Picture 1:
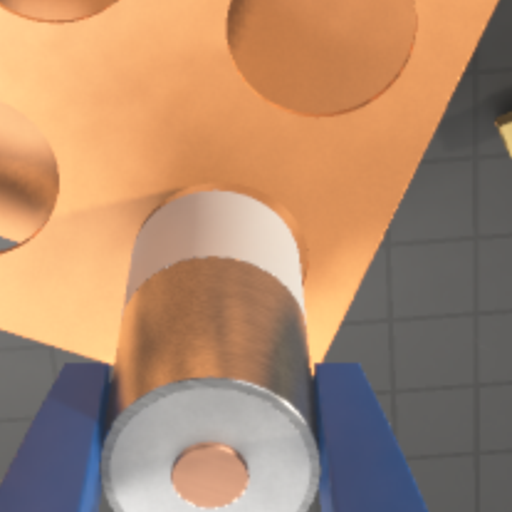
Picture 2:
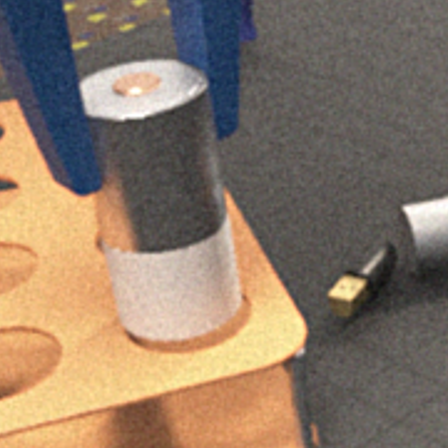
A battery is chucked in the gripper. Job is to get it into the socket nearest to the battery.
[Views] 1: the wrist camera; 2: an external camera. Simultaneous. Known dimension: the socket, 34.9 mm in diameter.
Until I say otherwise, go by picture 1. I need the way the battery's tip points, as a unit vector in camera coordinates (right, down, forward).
[0.00, -0.38, 0.92]
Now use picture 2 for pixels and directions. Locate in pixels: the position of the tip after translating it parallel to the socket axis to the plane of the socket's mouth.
(182, 316)
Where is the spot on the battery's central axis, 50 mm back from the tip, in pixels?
(145, 130)
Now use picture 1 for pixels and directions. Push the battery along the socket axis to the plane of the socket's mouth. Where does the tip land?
(215, 257)
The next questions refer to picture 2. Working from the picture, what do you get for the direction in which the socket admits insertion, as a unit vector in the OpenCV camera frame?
[0.10, 0.77, 0.63]
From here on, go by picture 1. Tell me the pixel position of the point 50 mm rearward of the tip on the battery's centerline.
(211, 425)
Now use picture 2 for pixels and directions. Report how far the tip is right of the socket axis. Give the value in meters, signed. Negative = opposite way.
-0.001
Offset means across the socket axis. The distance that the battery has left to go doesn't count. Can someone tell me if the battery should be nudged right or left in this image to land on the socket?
It should be nudged right.
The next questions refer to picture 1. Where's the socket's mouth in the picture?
(220, 262)
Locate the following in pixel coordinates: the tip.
(215, 265)
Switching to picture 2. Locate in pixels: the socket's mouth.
(187, 316)
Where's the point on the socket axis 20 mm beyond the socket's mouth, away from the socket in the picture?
(175, 251)
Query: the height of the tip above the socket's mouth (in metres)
0.003 m
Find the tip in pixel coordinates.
(180, 306)
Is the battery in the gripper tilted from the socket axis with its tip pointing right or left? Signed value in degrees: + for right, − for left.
0.4
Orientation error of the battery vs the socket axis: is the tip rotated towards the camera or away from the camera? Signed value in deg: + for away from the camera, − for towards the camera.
0.1
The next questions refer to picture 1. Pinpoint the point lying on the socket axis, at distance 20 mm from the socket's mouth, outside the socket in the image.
(220, 316)
